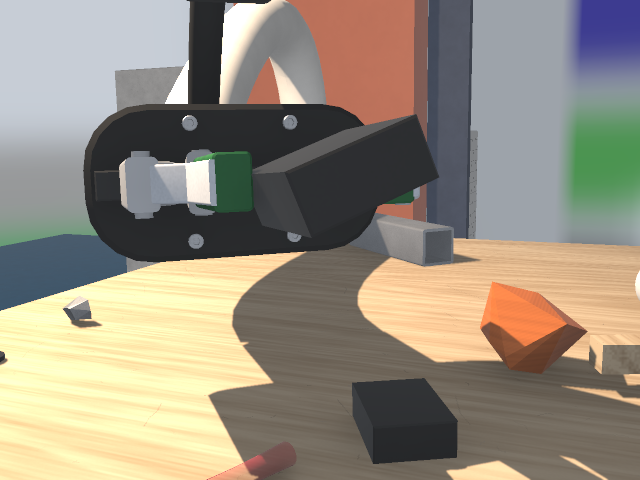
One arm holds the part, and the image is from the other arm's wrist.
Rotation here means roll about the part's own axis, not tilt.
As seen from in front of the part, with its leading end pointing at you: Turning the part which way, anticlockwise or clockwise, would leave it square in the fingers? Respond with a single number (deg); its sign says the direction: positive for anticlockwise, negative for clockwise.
-21
